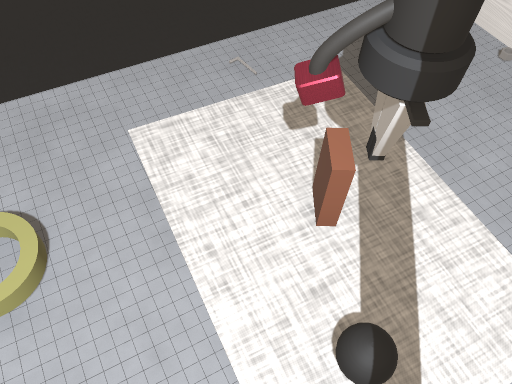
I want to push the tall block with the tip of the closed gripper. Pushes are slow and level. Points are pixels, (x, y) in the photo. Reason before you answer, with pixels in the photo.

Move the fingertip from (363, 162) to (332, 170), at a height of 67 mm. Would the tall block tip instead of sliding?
Center of mass: (331, 179)
The push is 67 mm up, and the edge of the base is 13 mm past the center of mass.
Tipping takes table friction over about 0.2, and most tables have more.
Answer: Yes.
